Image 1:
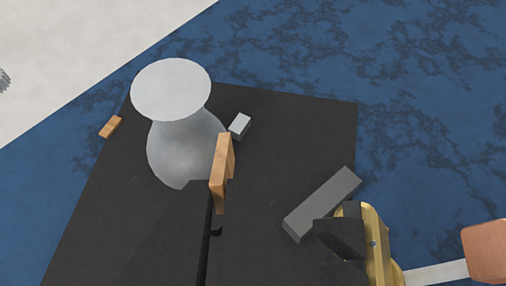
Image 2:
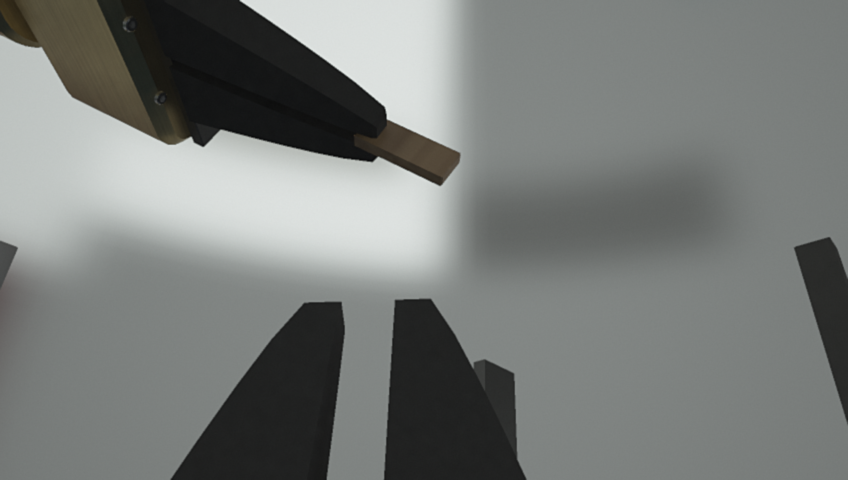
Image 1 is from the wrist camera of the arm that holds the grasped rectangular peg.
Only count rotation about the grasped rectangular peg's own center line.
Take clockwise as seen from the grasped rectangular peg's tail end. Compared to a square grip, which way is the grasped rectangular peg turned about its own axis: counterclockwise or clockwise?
counterclockwise
